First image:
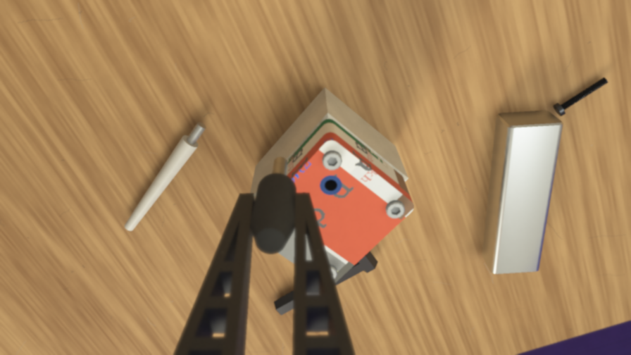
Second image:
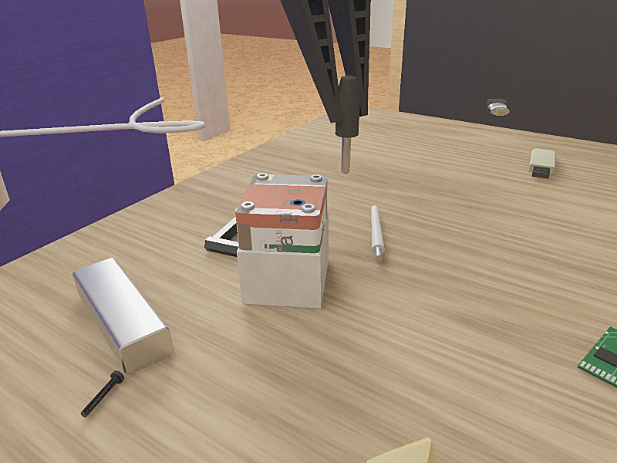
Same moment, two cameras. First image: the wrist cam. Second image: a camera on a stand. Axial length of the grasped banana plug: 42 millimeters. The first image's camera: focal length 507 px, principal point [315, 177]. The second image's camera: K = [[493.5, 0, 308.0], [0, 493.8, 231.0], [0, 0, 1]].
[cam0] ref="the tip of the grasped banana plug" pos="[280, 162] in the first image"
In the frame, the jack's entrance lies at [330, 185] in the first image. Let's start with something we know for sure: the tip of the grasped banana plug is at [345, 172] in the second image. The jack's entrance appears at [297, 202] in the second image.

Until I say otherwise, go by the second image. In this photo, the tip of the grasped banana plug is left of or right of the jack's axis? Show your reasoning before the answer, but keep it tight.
Tip at [345, 172], jack at [297, 202]
Gap along the axis ≈ 17.3 mm
Pushed straight in, it lands at [344, 206]
Its miss has a component of 46.8 px right
Scale that way ≈ 2.12 px/mm
Offset = 46.8 / 2.12 = 22.1 mm
Answer: Right
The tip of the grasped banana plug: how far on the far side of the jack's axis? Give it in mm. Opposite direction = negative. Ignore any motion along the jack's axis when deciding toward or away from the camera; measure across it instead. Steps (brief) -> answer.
The second image: tip at [345, 172], jack at [297, 202]
The first image: tip at [280, 162], jack at [330, 185]
Let g be the gap along the axis, d the offset away from the second image's camera, and s the offset to the right in the second image
s ≈ 22.1 mm
In the second image it looks 12.8 mm out along the axis: 0.9 g + 0.44 d - 0.02 s = 12.8
In the first image it looks -13.7 mm across the axis (right is positive): -0.65 d - 0.76 s = -13.7
Solving: g = 17.0 mm, d = -4.8 mm
Answer: -4.8
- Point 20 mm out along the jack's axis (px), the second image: [296, 163]
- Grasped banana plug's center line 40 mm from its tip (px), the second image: [348, 82]
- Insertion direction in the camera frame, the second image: [0.02, 0.87, 0.49]
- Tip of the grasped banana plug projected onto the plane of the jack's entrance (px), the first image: [283, 139]
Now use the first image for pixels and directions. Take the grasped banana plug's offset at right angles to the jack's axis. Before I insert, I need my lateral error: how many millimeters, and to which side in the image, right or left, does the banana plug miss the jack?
15.4 mm, left
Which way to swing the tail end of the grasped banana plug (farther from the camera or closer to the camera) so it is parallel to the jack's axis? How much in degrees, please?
Farther, 1°
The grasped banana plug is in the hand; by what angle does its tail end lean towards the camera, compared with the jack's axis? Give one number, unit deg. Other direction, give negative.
1
